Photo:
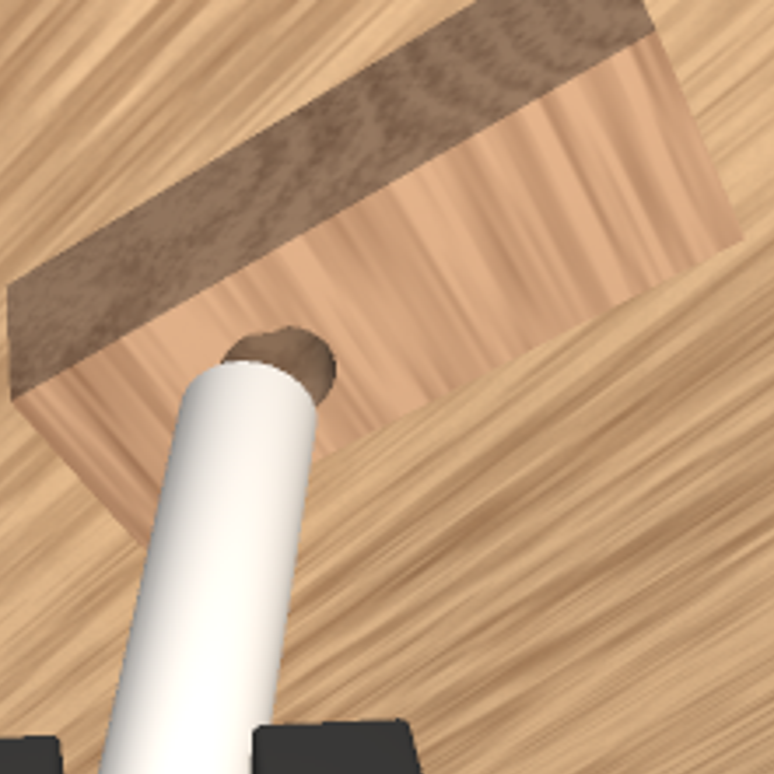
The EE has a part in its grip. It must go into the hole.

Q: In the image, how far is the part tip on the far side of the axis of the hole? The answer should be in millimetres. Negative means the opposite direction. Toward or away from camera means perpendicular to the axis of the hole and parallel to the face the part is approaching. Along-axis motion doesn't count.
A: -19

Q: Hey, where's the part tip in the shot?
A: (248, 417)

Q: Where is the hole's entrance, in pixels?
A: (276, 375)

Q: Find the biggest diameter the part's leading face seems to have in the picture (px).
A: 138 px

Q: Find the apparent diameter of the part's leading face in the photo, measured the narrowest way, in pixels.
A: 108 px

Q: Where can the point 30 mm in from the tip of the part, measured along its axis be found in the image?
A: (193, 706)

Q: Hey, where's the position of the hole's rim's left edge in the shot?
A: (217, 387)

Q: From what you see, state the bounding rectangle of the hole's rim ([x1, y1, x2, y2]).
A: [217, 325, 336, 423]

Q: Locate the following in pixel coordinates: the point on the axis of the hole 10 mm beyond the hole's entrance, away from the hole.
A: (288, 445)

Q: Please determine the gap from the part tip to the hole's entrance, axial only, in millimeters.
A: 28 mm

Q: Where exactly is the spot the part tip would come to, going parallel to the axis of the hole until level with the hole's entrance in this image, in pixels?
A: (214, 206)
